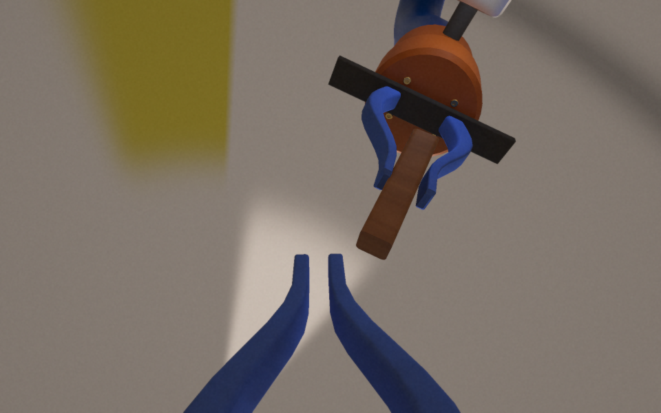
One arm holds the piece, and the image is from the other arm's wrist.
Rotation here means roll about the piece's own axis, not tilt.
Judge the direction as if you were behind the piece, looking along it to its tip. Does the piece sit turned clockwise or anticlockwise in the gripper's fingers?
Clockwise
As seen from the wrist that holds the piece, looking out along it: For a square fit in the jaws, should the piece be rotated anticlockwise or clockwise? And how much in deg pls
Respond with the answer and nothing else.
9 degrees anticlockwise
